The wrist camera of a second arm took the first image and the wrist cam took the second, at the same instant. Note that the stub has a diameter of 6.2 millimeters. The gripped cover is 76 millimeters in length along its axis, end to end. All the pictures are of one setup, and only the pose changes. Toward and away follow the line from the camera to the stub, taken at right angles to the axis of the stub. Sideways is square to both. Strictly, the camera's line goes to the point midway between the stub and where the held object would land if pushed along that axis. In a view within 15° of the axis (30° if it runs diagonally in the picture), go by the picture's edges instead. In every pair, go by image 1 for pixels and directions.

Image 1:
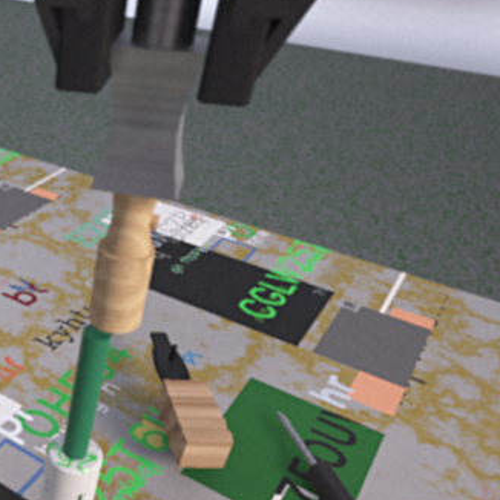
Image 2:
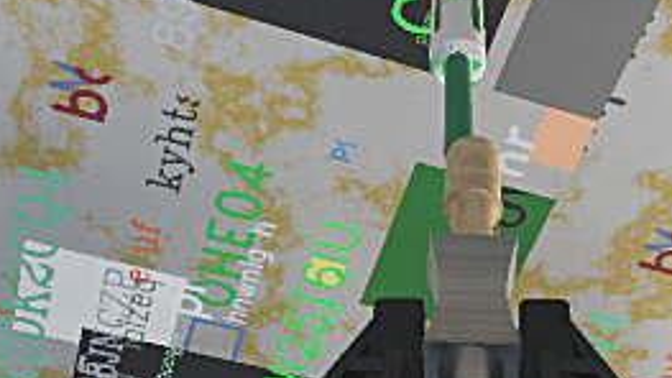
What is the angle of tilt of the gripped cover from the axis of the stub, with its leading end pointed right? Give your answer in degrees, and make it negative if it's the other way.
2
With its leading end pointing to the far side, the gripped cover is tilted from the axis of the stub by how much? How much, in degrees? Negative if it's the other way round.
0
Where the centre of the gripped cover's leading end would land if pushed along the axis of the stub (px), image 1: (111, 331)

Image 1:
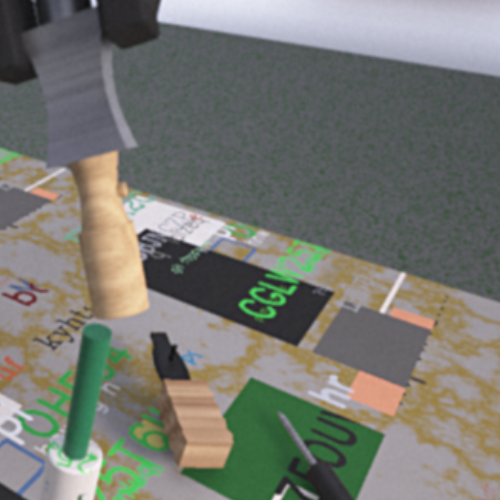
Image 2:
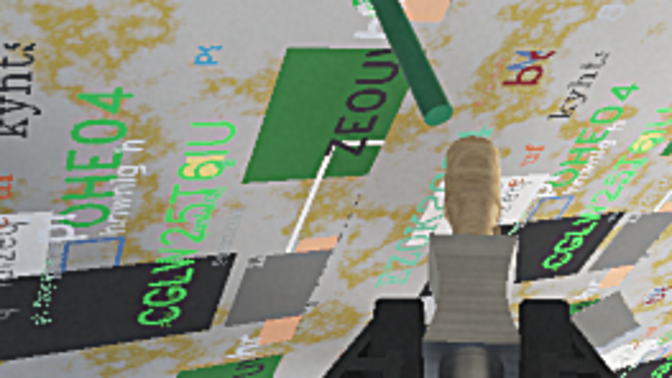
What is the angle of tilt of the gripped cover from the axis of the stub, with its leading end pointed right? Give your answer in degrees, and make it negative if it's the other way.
21
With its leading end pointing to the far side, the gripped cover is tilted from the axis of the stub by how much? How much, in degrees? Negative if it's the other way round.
-21
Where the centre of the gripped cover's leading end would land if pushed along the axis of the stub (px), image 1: (113, 347)

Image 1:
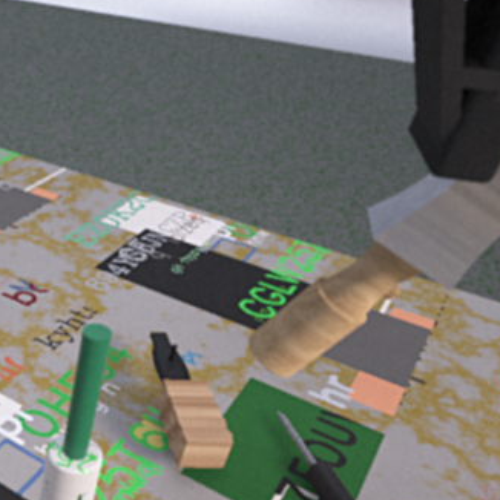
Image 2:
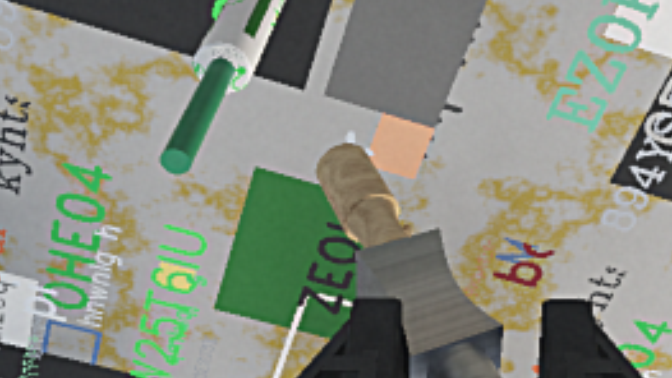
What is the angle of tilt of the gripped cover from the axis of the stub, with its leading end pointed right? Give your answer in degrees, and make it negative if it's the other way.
-26
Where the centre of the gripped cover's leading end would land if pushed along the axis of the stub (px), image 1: (266, 364)

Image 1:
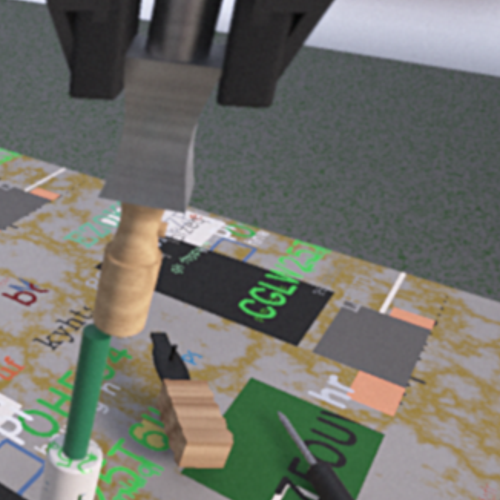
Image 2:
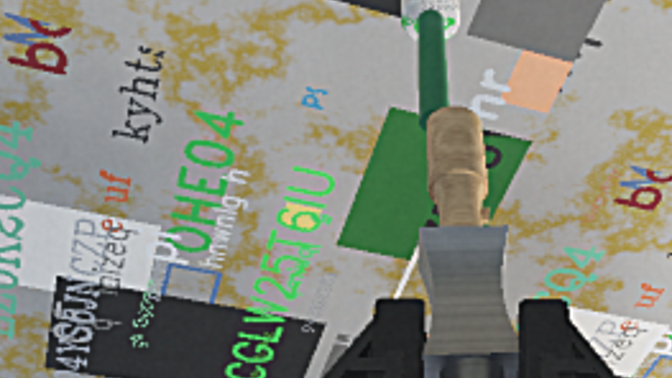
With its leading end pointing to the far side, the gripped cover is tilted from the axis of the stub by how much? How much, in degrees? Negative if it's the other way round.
4
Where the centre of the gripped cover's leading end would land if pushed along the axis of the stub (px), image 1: (115, 331)

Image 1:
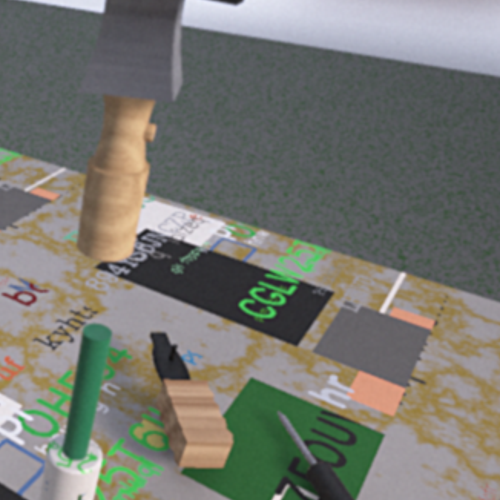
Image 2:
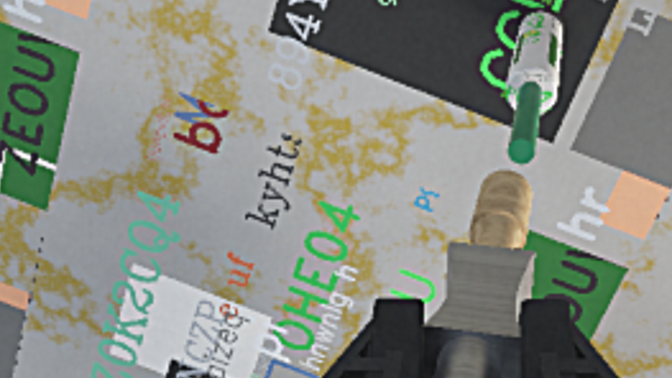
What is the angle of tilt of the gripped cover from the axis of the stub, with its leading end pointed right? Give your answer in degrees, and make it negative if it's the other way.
1
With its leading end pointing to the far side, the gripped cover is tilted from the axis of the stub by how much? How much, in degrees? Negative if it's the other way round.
0
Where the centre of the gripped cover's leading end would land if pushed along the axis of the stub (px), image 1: (89, 330)

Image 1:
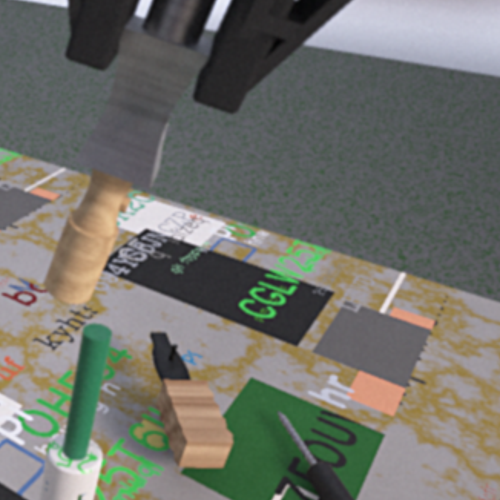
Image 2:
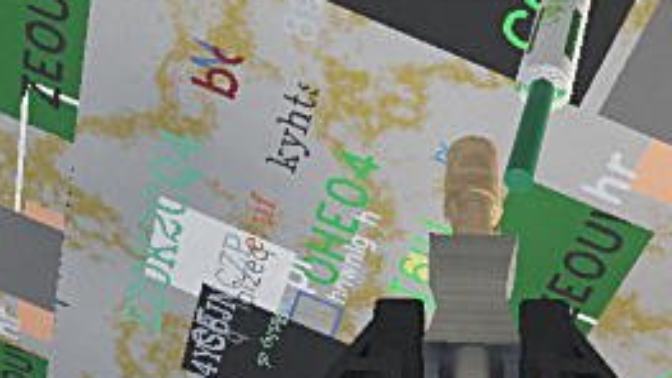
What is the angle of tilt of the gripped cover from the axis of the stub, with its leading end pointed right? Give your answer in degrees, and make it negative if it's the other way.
-12
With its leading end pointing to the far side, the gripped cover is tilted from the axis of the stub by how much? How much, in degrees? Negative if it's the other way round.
1
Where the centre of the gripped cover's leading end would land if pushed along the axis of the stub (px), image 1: (64, 304)
